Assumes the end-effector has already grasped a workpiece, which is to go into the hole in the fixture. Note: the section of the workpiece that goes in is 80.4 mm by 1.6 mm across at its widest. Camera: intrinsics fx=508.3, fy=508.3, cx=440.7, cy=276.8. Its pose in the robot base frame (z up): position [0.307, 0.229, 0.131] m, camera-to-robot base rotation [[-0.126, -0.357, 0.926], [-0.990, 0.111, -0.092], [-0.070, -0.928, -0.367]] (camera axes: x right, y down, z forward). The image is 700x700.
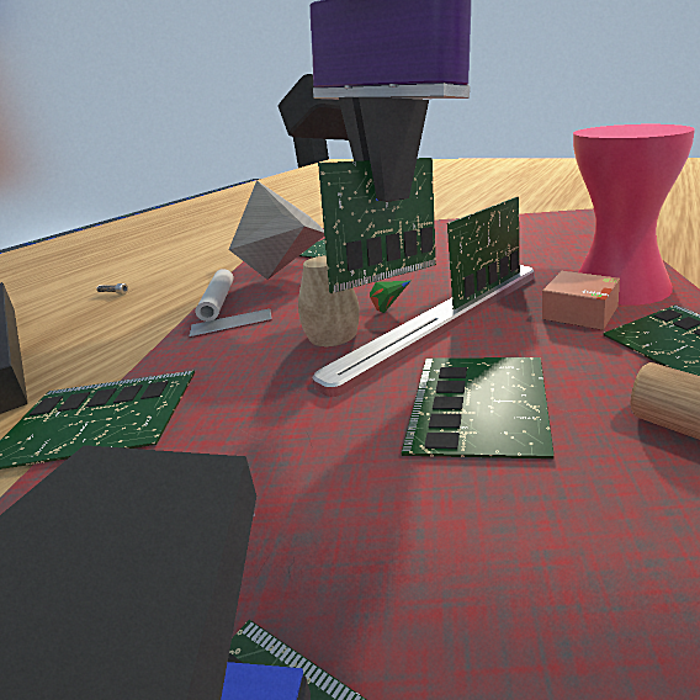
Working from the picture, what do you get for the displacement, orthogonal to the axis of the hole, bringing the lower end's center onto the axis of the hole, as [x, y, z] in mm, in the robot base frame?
[-0.8, 2.3, 0.0]
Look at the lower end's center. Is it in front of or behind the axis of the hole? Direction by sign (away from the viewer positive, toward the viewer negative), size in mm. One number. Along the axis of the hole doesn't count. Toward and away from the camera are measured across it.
0.8
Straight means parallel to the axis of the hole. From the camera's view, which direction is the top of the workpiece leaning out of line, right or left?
Right
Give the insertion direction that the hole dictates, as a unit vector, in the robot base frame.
[0.00, 0.00, -1.00]
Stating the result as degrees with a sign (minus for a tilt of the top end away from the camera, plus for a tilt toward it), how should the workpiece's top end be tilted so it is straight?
+7°
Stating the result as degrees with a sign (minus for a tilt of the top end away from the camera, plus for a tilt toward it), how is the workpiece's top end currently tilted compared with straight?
-7°
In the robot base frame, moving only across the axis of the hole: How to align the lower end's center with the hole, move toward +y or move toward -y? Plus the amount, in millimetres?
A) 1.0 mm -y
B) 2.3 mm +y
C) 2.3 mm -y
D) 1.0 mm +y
B
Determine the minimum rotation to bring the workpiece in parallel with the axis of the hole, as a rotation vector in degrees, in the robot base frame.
[-3, -7, 0]
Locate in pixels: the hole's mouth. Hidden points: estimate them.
[391, 343]
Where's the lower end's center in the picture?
[387, 277]
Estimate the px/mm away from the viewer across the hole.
0.8
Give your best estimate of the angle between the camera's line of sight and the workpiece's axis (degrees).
76
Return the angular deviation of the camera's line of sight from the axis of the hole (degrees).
62
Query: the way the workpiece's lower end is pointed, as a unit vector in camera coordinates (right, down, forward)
[0.03, 0.97, 0.24]
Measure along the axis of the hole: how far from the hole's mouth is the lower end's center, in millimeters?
42.0 mm
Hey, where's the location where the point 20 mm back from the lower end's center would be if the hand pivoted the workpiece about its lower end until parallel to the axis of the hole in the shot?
[384, 244]
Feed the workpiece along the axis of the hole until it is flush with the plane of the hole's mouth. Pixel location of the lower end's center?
[395, 342]
